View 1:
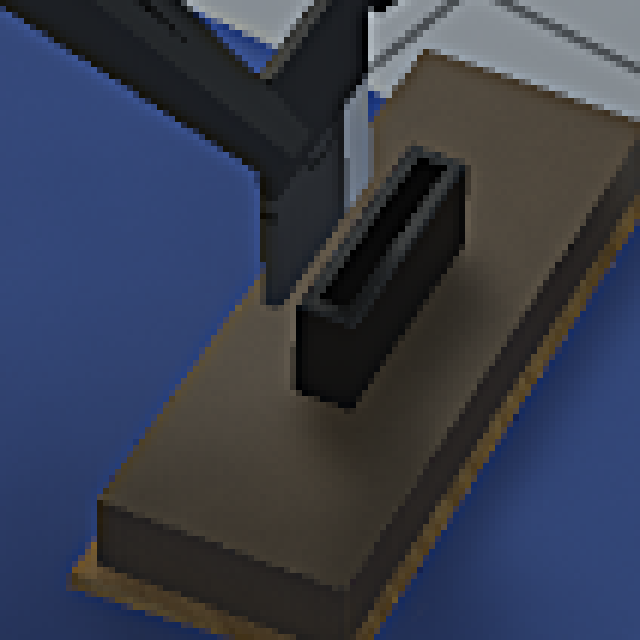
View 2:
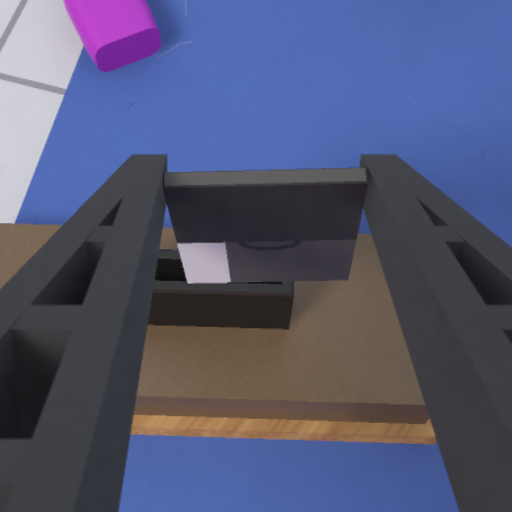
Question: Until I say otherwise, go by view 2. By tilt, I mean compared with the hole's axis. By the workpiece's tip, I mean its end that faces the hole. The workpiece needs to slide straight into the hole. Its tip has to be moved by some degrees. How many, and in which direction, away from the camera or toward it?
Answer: 5 degrees, toward the camera.
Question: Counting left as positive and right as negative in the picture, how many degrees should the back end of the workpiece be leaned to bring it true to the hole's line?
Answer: -3°
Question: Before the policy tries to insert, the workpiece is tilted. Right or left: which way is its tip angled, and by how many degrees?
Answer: Right, 3 degrees
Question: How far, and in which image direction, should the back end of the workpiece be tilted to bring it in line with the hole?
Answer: 3° to the right
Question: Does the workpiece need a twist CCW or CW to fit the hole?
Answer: It needs a 2° twist CW.
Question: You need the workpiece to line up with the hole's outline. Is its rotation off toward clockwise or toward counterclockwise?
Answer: It's off toward counterclockwise.
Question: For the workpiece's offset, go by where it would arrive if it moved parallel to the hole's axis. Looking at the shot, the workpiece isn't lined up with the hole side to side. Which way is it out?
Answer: Right
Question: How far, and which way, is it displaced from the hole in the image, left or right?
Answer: 10.2 mm right
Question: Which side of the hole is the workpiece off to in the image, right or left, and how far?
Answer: Right, 10.2 mm
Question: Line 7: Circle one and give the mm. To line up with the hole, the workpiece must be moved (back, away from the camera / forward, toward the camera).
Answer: Back, away from the camera, 3.6 mm
